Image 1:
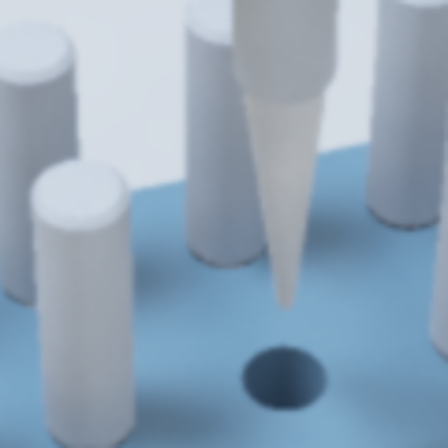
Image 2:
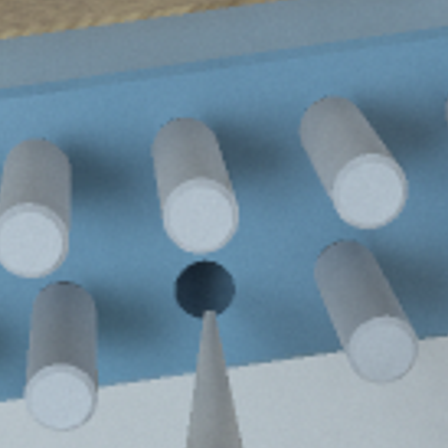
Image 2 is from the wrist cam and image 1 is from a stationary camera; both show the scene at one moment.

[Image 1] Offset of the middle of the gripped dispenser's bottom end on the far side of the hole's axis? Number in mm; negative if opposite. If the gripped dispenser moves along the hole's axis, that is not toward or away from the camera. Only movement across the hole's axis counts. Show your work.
Image 1: leading end at [285, 303], hole at [284, 378]
Image 2: leading end at [209, 314], hole at [204, 289]
Let g be the gap along the axis, d the offset away from image 1's camera, and s the offset to the right in image 1
s ≈ -0.2 mm
In image 1 it looks 9.0 mm out along the axis: 0.65 g + 0.76 d = 9.0
In image 2 it looks 4.2 mm out along the axis: 0.33 g - 0.87 d + 0.37 s = 4.2
Solving: g = 13.6 mm, d = 0.2 mm
=> 0.2
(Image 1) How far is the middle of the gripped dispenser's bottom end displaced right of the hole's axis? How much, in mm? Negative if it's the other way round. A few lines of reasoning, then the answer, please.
Leading end at [285, 303], hole at [284, 378]
Gap along the axis ≈ 13.5 mm
Pushed straight in, it lands at [283, 376]
Its miss has a component of 1.5 px left
Scale that way ≈ 8.09 px/mm
Offset = 1.5 / 8.09 = 0.2 mm
=> -0.2
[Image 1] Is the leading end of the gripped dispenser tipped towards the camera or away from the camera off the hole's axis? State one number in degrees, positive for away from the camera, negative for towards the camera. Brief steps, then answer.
If it were straight, the gripped dispenser would be seen about 42° from end-on
It's seen about 32° from end-on
Its back end leans 42 - 32 = 10° towards the camera, so its leading end points away from the camera
=> 10
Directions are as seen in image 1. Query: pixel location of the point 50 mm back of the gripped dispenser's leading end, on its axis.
[285, 48]
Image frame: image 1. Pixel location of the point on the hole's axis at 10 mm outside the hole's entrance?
[286, 324]
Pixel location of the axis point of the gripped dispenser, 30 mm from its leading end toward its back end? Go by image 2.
[213, 413]
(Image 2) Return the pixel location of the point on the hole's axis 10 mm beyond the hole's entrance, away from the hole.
[209, 309]
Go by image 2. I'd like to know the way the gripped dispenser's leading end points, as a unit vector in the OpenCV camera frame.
[-0.04, -0.61, 0.79]
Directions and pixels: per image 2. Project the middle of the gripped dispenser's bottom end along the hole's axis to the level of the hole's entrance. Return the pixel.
[204, 288]
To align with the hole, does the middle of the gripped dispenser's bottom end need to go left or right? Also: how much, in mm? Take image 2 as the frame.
Right, 0.1 mm
